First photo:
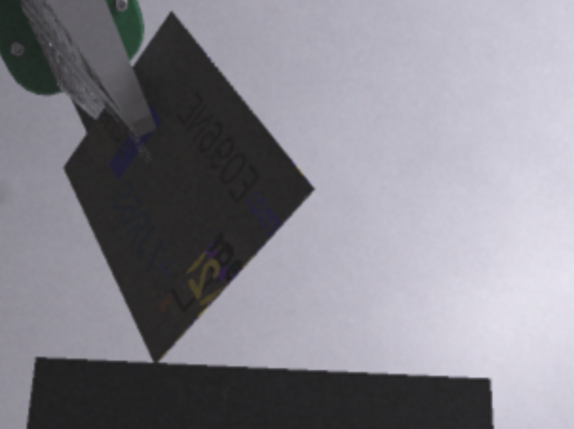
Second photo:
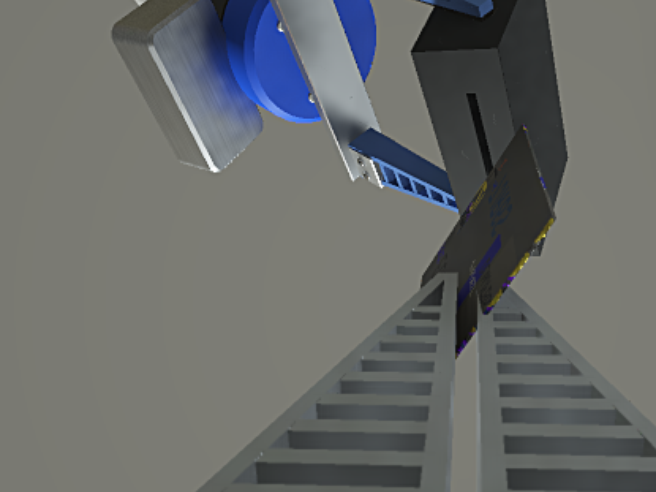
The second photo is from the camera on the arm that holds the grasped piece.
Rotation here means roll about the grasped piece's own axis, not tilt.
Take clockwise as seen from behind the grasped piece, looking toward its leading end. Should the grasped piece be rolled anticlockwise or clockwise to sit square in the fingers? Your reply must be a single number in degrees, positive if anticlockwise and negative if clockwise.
32
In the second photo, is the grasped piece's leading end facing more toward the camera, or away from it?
Away
